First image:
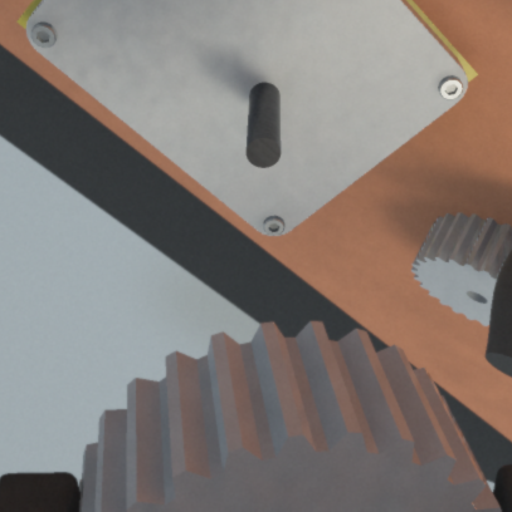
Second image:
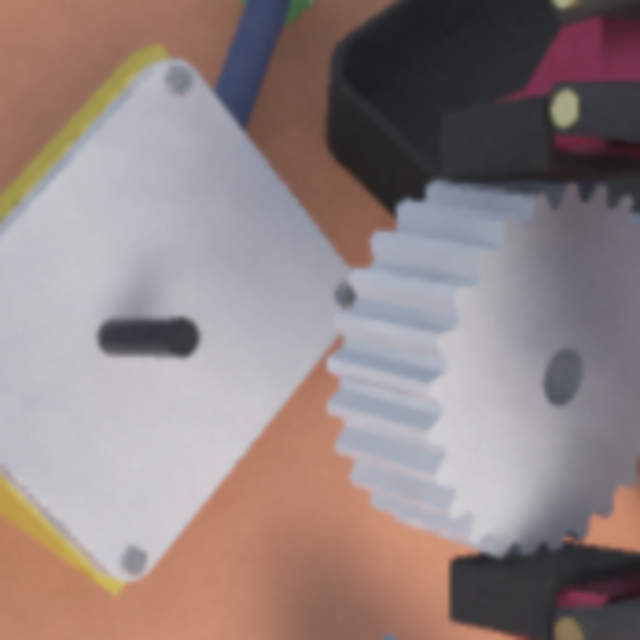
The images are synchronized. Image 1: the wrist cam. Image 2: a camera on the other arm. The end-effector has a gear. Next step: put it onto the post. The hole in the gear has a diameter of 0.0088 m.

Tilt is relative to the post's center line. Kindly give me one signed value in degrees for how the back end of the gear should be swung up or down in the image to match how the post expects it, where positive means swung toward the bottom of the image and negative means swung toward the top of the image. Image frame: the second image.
-9°
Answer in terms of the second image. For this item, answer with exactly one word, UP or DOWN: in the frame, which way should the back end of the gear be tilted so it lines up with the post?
UP
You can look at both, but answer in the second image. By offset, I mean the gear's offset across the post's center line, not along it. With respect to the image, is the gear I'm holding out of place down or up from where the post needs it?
down
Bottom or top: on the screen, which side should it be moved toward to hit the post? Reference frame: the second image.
top
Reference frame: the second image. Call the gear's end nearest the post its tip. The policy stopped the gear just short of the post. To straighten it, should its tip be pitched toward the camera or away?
Its tip should be pitched away from the camera.
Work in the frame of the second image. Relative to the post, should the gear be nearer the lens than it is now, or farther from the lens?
Farther
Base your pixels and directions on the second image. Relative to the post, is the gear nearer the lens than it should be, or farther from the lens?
Nearer
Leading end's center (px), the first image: (272, 472)
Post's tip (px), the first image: (263, 153)
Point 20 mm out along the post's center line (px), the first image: (262, 199)
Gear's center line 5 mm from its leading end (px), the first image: (277, 498)
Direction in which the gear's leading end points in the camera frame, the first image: [-0.17, -0.48, 0.86]
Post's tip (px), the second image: (182, 337)
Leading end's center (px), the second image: (459, 353)
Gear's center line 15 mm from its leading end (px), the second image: (533, 370)
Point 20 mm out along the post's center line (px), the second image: (234, 337)
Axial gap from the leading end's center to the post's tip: 89 mm
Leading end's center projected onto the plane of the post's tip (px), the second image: (172, 349)
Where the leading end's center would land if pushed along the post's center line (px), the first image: (273, 161)
